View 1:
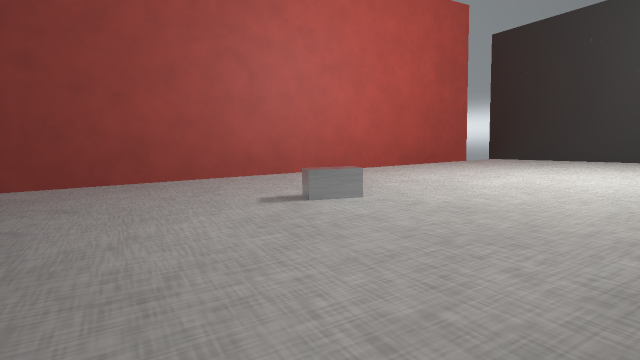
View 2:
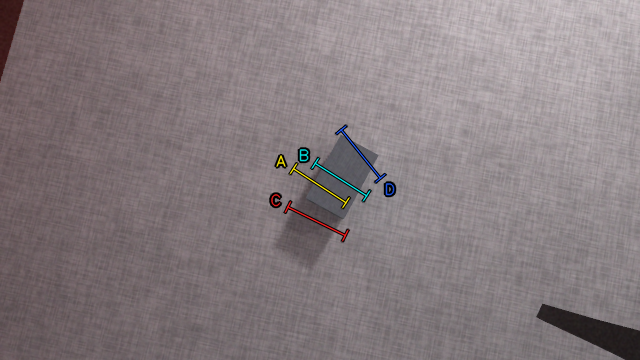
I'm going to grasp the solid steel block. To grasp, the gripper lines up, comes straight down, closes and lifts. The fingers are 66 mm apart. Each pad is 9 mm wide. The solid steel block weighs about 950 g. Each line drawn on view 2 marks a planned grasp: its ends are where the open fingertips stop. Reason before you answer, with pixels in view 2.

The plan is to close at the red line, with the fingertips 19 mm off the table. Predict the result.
Open fingertips: (287, 207) and (345, 235)
Way in: clear.
Between the pads: nothing. They close 9 mm to the side of it.
Answer: The fingers miss it, and close on air.
